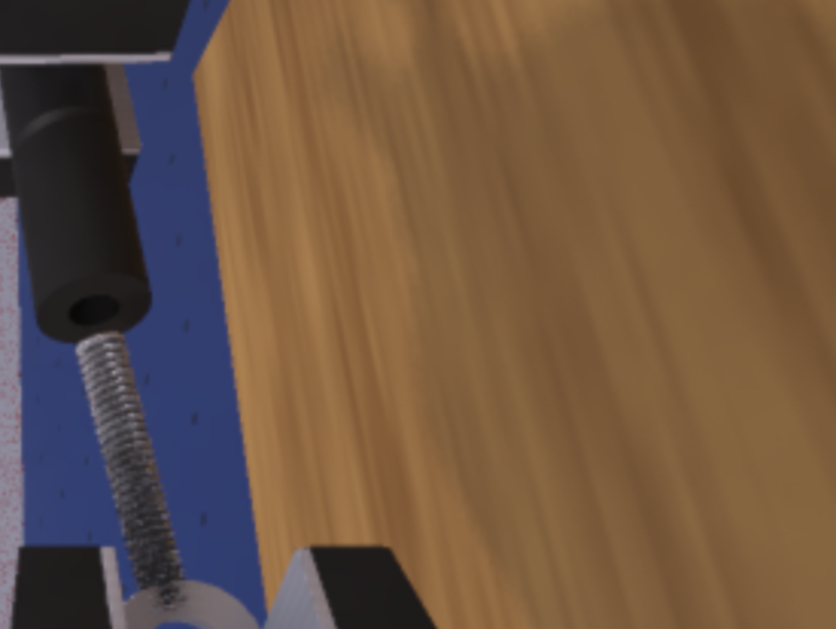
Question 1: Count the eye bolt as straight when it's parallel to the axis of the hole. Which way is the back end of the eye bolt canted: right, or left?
It's canted right.
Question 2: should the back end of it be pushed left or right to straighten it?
left
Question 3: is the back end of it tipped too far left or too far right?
right
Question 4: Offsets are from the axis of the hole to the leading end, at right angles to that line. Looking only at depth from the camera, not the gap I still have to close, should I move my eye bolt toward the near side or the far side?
Toward the far side.
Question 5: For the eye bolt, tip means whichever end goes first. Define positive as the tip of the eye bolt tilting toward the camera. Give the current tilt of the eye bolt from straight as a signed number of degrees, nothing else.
12.4
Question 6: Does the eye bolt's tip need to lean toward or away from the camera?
It needs to lean away from the camera.
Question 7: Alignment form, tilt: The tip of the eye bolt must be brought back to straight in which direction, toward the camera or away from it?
The tip must be brought back 12.4° away from the camera.
